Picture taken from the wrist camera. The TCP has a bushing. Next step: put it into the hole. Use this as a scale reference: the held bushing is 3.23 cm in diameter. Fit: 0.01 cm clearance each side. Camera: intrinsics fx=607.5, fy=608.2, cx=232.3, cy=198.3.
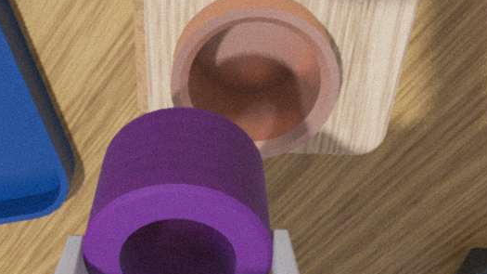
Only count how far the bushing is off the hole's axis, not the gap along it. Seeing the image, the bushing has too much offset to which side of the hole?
The left
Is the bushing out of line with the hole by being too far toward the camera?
No
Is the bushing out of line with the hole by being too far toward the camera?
No
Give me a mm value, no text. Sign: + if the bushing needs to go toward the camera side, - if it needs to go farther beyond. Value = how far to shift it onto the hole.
1
